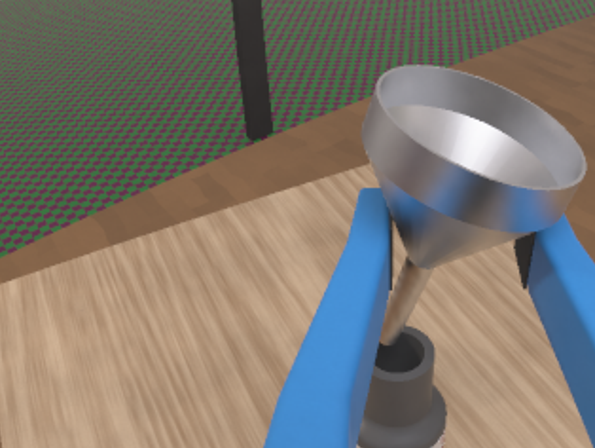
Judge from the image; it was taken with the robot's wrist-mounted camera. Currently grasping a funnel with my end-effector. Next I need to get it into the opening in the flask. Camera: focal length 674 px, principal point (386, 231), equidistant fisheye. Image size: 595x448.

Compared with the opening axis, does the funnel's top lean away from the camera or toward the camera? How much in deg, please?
away, 1°
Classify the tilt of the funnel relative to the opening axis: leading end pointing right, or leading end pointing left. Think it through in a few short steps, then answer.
Leading end at (386, 336)
50 mm back along its center line: (458, 178)
If it were straight, that would be at (386, 170)
The difference has a component of 72.8 px right
At about 4.77 px/mm, that's 72.8 / 4.77 = 15.3 mm
Its top leans asin(15.3 / 50) = 18° that way, so its leading end points left
Answer: left
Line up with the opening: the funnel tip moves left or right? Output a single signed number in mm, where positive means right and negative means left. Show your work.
Leading end at (386, 336), opening at (396, 351)
Gap along the axis ≈ 6.1 mm
Pushed straight in, it lands at (386, 352)
Its miss has a component of 10.6 px left
Scale that way ≈ 3.83 px/mm
Offset = 10.6 / 3.83 = 2.8 mm
Answer: 2.8
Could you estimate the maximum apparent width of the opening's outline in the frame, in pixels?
56 px
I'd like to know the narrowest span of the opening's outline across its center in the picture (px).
41 px
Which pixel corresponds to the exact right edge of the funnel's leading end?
(396, 339)
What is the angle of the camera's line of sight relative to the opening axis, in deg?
42°
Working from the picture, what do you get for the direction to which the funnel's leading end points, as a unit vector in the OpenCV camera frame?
[-0.31, 0.76, 0.57]
